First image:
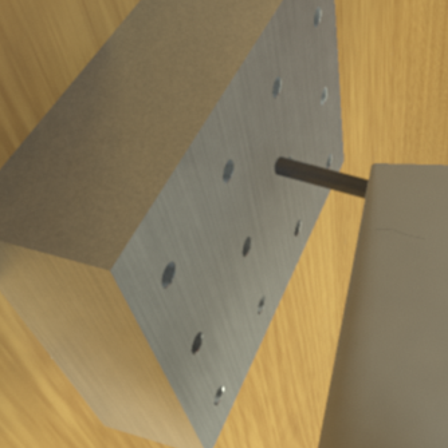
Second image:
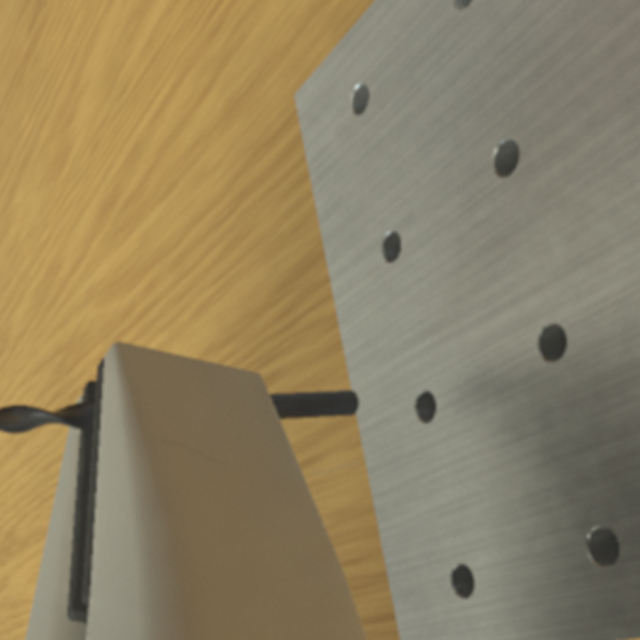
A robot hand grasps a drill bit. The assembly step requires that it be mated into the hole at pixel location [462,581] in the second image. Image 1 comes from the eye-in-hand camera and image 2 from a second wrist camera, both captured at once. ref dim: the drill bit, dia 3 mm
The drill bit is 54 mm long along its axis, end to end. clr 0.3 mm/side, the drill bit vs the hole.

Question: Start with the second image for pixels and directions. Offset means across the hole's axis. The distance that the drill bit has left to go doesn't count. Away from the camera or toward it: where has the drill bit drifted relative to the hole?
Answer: Away from it

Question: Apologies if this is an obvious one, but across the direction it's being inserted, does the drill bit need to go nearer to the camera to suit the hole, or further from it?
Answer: nearer

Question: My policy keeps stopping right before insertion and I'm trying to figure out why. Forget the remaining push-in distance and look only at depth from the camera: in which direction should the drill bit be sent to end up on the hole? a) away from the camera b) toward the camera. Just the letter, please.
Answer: b

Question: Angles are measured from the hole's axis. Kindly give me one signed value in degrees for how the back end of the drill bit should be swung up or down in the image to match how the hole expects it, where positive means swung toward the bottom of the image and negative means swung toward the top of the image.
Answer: -2°

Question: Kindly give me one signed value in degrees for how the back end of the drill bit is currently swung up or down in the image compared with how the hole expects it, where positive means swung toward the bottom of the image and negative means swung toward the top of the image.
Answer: +2°

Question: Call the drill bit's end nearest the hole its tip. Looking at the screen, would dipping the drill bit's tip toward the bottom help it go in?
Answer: Yes

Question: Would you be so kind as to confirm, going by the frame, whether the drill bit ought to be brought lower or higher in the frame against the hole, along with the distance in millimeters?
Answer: Lower, 20.9 mm

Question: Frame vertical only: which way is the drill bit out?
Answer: Toward the top
